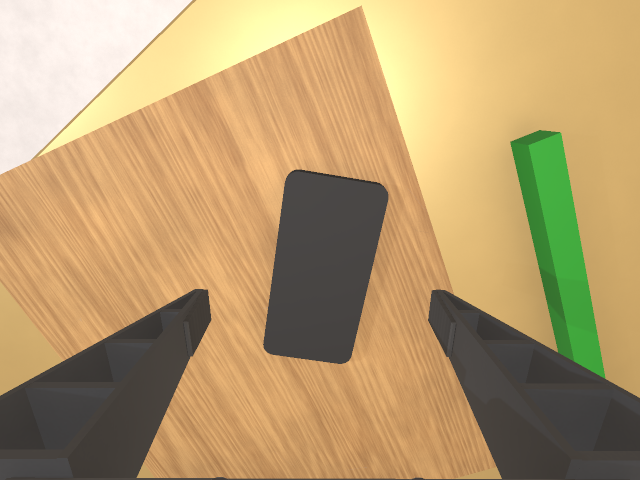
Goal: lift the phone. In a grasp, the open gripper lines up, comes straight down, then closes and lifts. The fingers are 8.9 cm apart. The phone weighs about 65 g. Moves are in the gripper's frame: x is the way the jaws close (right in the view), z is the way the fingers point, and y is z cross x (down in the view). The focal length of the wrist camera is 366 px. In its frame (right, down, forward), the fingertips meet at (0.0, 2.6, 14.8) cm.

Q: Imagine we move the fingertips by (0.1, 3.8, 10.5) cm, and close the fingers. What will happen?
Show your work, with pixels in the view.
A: Open fingertips: (258, 276) and (383, 276)
Their height above the table: 0.5 cm
Way in: clear.
The fingers overlap it by 0.3 cm from their tips.
Width at the pads: 7.0 cm
Once gripped, the pads press on it about 10° from head-on.
Weight: about 65 g
Center of mass: (321, 274), 0.1 cm horizontally from the middle of where it's gripped
The pads can hold that.
Answer: It's held firmly, and lifts cleanly.

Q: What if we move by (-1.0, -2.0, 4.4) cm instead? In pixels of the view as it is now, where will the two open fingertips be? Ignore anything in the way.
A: (210, 223) and (388, 224)

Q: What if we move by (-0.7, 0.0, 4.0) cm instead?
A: (218, 264) and (394, 265)
